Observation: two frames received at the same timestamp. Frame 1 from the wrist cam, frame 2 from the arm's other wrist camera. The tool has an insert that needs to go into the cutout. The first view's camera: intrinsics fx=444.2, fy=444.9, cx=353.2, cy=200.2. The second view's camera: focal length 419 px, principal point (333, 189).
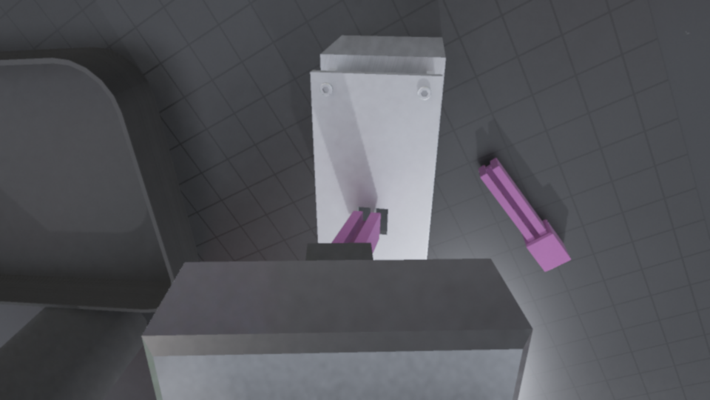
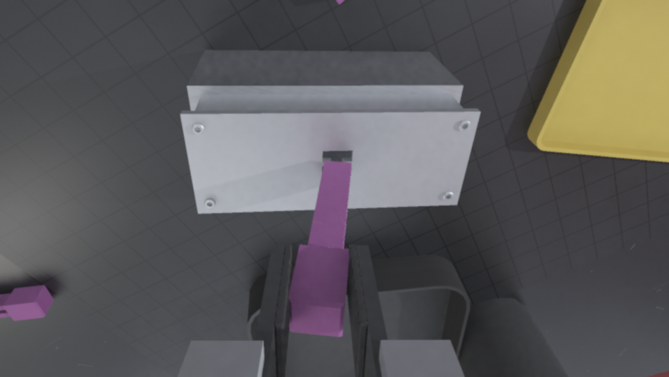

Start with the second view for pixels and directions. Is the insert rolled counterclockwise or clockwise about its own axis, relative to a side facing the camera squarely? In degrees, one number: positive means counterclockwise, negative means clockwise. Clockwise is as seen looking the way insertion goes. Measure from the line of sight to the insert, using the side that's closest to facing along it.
4
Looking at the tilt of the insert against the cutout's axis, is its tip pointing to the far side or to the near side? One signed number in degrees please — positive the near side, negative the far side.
1
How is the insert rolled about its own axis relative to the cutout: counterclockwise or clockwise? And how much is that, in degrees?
0 deg
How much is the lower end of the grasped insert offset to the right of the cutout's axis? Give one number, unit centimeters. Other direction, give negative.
-0.06
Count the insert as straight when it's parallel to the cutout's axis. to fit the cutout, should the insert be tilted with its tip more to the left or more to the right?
left
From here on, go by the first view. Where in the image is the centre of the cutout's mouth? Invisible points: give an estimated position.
(372, 221)
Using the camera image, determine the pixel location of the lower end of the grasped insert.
(366, 224)
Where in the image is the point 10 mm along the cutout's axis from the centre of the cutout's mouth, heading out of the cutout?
(369, 234)
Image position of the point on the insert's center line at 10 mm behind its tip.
(361, 233)
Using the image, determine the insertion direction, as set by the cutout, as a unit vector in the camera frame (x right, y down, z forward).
[0.15, -0.47, 0.87]
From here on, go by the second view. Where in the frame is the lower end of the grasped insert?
(337, 172)
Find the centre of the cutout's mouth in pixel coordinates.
(337, 163)
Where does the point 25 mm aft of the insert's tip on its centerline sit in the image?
(331, 214)
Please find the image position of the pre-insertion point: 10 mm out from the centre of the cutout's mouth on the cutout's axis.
(340, 177)
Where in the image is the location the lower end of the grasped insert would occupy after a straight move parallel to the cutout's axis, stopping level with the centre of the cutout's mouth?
(336, 168)
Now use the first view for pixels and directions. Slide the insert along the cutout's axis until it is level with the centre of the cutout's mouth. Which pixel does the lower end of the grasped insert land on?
(367, 220)
